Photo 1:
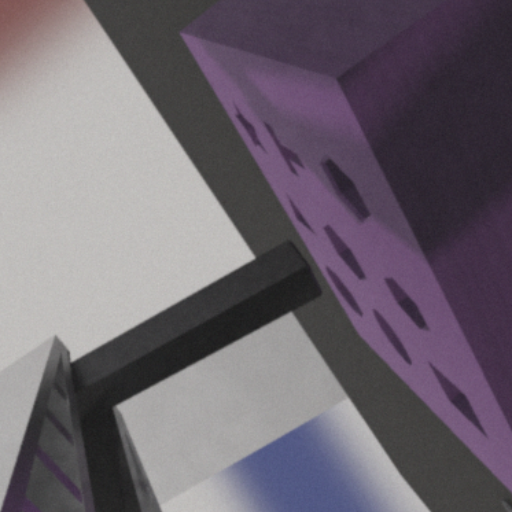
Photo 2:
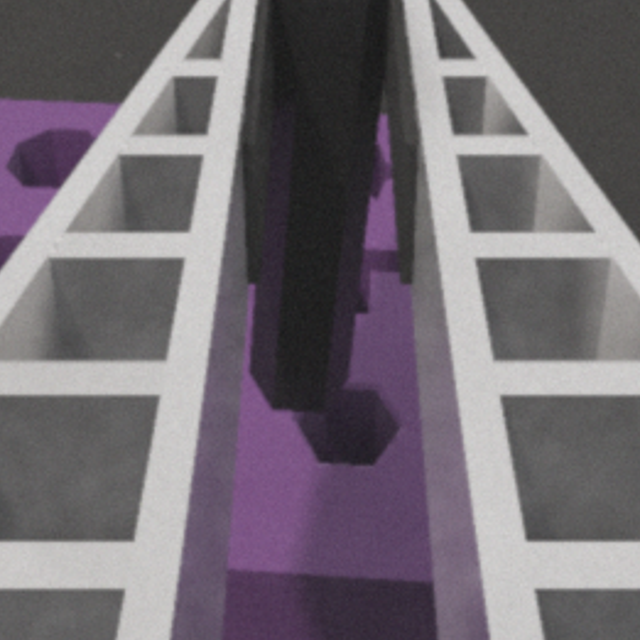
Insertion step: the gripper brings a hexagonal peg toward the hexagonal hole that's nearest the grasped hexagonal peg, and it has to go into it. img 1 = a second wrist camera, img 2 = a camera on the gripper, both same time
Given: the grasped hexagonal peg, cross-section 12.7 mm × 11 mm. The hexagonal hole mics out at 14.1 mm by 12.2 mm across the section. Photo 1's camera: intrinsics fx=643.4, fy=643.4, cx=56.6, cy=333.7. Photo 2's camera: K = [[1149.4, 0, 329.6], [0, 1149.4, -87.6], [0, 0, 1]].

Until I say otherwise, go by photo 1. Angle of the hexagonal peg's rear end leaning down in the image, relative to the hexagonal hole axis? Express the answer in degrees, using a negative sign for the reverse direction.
-4

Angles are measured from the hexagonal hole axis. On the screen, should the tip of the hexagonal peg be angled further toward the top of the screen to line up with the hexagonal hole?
Yes

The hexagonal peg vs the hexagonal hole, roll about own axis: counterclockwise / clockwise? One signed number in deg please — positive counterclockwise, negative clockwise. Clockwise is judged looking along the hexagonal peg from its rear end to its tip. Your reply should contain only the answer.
4

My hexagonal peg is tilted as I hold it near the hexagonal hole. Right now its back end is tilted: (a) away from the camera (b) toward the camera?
b

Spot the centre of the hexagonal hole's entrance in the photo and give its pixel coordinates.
[345, 189]

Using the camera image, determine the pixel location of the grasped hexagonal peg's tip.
[305, 268]

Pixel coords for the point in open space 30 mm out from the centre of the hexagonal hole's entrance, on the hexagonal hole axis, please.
[195, 288]

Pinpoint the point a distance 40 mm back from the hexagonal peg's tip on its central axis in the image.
[107, 376]

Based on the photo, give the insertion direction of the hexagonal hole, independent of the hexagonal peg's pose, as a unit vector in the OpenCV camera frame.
[0.80, -0.55, -0.25]

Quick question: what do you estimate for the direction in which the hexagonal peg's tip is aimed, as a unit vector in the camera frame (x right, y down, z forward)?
[0.84, -0.49, -0.22]

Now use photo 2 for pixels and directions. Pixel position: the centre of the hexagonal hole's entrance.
[348, 422]

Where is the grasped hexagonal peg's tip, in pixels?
[298, 378]

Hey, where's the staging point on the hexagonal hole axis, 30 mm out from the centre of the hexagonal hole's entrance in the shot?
[350, 252]

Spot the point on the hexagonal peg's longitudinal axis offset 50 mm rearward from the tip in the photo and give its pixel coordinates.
[329, 48]

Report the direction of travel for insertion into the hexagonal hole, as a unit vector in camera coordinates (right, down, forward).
[0.00, 0.90, 0.44]

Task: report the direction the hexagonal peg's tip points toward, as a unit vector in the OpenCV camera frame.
[-0.08, 0.89, 0.44]

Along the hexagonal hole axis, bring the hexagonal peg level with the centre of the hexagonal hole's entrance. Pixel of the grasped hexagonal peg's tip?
[299, 446]

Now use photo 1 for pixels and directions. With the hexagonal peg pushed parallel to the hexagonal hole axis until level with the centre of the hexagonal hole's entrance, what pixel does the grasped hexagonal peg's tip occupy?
[371, 225]
